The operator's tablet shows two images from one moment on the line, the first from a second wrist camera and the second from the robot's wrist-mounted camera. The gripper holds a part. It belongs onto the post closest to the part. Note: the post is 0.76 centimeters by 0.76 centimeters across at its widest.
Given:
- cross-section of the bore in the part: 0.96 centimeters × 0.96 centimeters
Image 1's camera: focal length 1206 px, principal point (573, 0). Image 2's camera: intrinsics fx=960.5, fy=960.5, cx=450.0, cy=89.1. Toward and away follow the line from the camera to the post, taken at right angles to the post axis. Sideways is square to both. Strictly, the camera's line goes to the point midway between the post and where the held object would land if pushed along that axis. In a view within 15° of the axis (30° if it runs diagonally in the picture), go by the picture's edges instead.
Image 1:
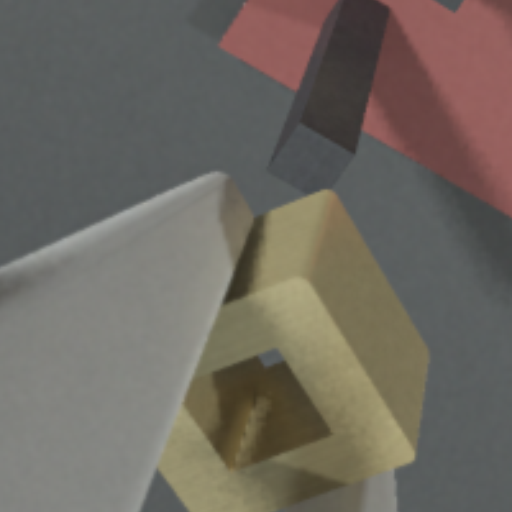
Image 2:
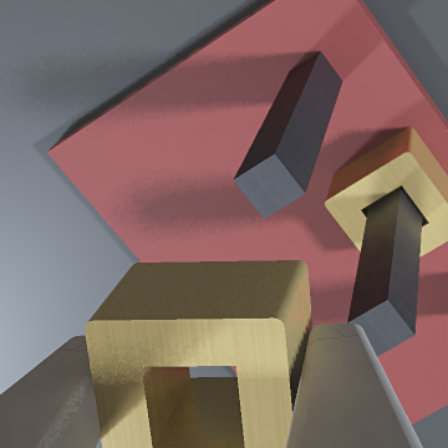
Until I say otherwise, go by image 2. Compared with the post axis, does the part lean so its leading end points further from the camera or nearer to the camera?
further
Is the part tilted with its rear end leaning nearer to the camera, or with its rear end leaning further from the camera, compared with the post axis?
nearer
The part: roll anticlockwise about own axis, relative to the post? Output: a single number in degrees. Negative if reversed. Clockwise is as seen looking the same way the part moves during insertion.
-31
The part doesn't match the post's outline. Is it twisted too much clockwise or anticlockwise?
clockwise
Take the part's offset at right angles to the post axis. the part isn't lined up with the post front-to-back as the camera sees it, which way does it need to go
forward, toward the camera
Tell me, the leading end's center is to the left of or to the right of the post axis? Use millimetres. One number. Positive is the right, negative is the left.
2
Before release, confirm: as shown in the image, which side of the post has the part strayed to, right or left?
Right
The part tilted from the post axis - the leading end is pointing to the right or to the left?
right
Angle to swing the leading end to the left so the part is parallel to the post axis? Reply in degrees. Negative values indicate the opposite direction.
3
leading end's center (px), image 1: (286, 310)
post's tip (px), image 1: (310, 163)
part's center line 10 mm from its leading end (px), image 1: (262, 384)
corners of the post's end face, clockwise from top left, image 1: (299, 122), (355, 154), (321, 202), (266, 171)
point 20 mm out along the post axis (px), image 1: (282, 251)
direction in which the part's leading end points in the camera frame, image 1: [-0.02, -0.38, 0.93]
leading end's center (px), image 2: (227, 340)
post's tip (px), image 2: (269, 186)
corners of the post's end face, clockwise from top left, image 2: (233, 180), (274, 153), (305, 193), (264, 219)
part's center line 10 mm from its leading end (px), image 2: (202, 389)
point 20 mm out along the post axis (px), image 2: (241, 253)
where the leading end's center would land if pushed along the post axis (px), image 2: (278, 207)
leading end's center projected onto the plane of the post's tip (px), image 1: (333, 145)
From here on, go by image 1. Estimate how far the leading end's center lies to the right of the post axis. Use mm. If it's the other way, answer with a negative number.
2
